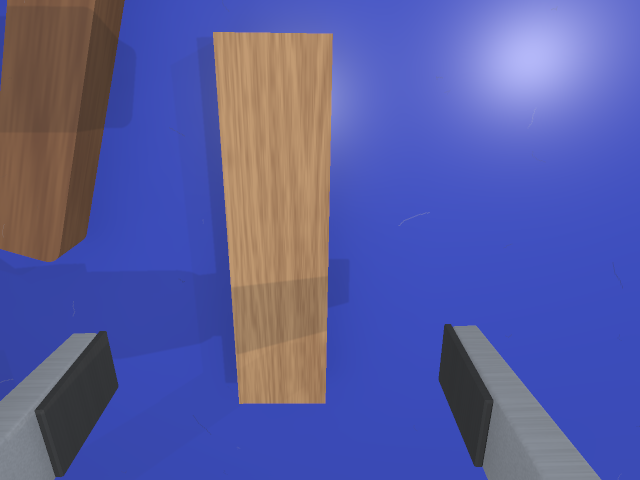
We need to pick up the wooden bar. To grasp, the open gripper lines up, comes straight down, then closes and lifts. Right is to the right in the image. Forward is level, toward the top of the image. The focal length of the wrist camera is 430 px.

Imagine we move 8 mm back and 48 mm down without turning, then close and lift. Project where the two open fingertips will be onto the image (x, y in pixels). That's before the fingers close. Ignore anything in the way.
(171, 296) and (401, 292)

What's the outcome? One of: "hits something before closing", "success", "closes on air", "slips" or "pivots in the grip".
success

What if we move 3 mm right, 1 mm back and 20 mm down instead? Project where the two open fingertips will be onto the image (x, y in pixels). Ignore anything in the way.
(152, 320) and (433, 315)

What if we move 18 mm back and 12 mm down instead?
(140, 384) and (423, 378)

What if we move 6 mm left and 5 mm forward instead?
(88, 344) and (421, 337)

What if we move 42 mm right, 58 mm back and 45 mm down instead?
(288, 408) and (497, 403)

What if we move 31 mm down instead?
(153, 300) and (414, 295)
